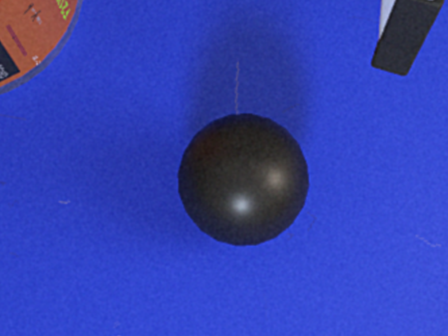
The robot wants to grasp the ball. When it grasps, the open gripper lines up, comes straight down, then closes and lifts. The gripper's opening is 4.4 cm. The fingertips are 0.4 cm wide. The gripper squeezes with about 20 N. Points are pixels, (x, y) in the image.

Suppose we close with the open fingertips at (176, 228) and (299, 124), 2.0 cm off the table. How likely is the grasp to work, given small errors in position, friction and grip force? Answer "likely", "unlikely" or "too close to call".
likely
